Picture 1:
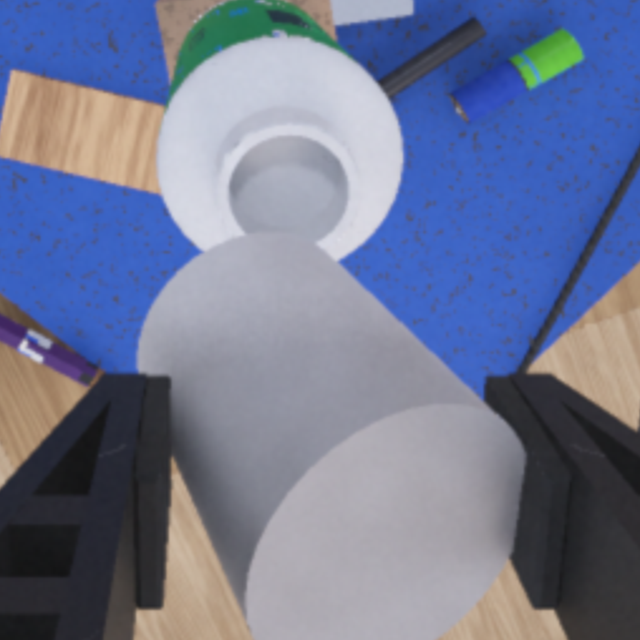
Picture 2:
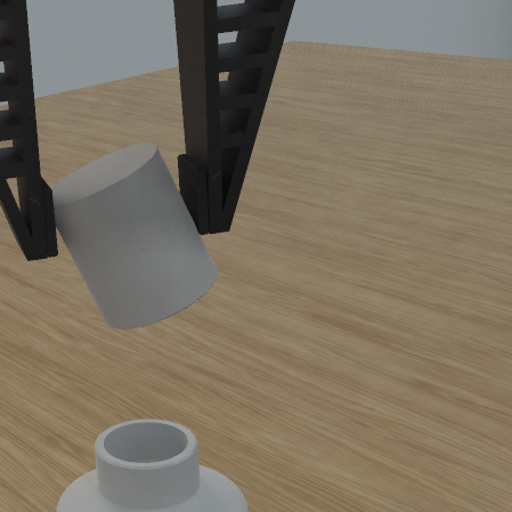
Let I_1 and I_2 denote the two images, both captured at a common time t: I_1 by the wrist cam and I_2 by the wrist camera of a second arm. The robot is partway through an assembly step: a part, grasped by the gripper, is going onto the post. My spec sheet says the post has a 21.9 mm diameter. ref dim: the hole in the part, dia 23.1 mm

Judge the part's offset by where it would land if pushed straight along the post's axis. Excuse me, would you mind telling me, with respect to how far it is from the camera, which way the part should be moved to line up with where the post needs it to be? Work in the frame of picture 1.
Nearer the camera
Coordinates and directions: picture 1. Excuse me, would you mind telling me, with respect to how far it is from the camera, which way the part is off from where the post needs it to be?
Too far from the camera
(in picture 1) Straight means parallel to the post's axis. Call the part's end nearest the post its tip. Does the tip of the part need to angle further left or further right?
Further right
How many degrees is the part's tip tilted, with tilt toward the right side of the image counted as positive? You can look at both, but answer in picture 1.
-19.4°
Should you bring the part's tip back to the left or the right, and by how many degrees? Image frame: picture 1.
The right, 19.4°
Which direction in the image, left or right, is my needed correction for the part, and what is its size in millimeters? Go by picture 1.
Right, 8 mm
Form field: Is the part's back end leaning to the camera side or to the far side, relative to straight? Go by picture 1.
The back end leans 8.9° to the far side.
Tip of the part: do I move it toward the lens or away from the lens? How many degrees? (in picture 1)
Away from the lens, 8.9°
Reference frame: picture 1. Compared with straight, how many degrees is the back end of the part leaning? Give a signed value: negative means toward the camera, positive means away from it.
+8.9°
